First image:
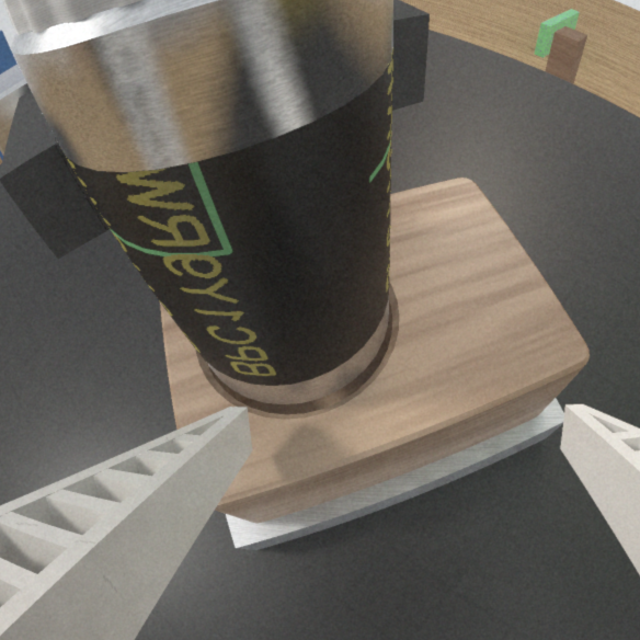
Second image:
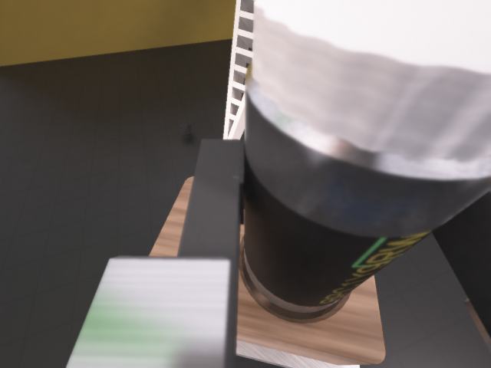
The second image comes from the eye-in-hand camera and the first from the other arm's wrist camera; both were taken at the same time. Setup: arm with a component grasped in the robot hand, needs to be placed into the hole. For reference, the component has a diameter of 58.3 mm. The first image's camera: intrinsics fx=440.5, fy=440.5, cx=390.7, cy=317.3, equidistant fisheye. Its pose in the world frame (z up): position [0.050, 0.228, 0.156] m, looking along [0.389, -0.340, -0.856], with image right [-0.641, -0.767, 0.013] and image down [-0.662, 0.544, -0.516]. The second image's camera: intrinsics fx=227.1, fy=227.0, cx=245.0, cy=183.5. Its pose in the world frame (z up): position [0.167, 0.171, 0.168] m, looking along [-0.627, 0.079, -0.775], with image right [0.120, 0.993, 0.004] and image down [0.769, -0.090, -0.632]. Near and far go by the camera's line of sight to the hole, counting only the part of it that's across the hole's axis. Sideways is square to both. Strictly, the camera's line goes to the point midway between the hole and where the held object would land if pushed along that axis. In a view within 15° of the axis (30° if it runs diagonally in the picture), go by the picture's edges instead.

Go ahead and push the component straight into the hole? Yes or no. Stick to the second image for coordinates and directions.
Yes. It's lined up and straight, so push it straight in.
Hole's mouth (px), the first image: [293, 317]
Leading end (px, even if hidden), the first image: [292, 315]
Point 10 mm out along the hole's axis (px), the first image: [287, 299]
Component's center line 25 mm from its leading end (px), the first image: [275, 264]
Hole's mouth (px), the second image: [295, 257]
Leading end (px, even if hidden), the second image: [295, 254]
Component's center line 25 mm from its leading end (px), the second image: [305, 234]
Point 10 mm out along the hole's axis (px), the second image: [298, 250]
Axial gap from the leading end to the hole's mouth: 2.1 mm
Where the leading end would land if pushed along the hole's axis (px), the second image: [295, 256]
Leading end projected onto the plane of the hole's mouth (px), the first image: [293, 318]
